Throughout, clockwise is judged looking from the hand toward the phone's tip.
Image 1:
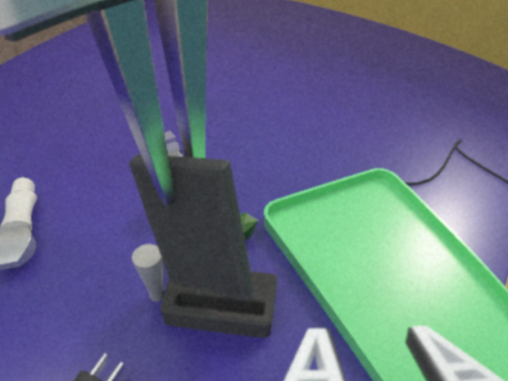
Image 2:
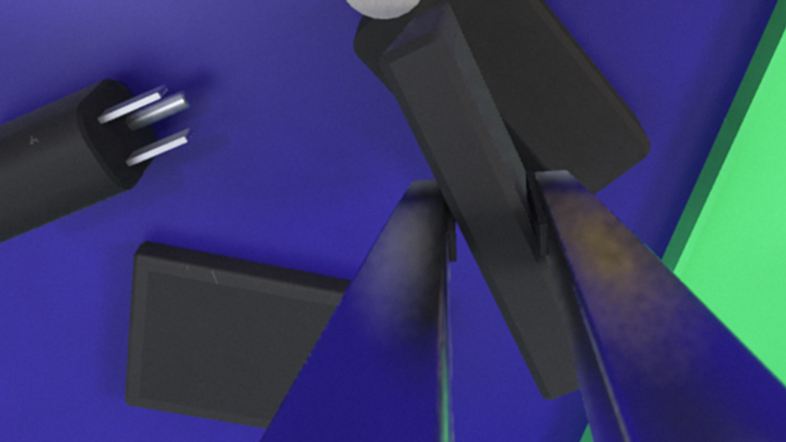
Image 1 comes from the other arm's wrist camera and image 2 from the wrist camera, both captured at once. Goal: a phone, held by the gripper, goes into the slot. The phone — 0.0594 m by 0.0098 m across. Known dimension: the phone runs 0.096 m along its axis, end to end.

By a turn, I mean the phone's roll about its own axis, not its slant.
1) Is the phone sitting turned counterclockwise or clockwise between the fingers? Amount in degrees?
Counterclockwise, 21 degrees

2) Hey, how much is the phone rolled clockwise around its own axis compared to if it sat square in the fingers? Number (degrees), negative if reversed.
-21
